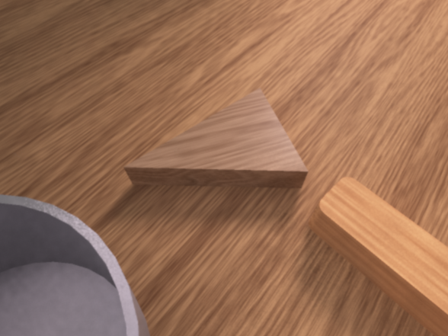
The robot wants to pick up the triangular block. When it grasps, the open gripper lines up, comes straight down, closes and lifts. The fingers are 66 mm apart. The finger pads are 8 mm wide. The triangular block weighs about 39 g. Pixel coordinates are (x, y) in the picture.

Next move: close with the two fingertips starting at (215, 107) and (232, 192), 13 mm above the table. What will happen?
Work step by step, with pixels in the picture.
Way in: clear.
The fingers overlap it by 6 mm from their tips.
Width at the pads: 46 mm
Once gripped, the pads press on it about 20° from head-on.
Weight: about 39 g
Center of mass: (232, 148), 6 mm horizontally from the middle of where it's gripped
The pads can hold that.
Answer: It's held firmly, and lifts cleanly.
